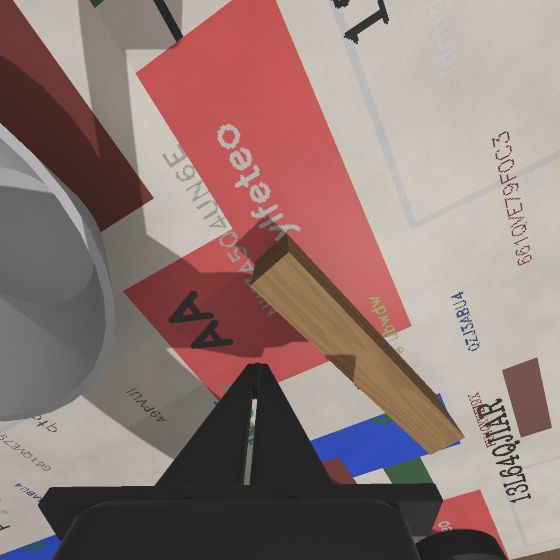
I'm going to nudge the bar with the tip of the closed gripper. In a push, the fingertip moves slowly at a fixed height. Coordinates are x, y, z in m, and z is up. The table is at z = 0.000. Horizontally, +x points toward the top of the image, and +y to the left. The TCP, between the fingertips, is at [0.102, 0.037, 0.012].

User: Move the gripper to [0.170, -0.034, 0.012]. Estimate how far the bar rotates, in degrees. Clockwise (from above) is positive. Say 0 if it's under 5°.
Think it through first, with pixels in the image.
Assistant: The push goes from [257, 368] to [397, 260].
In the image, it goes mostly right.
The center of mass is at [364, 352]. Projected to the push's height, it's at [362, 348].
The push's line passes above the center of mass.
Pushing right, above the center of mass, turns it clockwise.
Answer: 44

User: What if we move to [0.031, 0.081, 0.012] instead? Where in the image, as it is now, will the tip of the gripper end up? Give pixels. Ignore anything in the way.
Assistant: [197, 449]

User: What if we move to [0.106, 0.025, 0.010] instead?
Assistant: [277, 362]

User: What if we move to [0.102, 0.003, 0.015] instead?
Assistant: [315, 373]
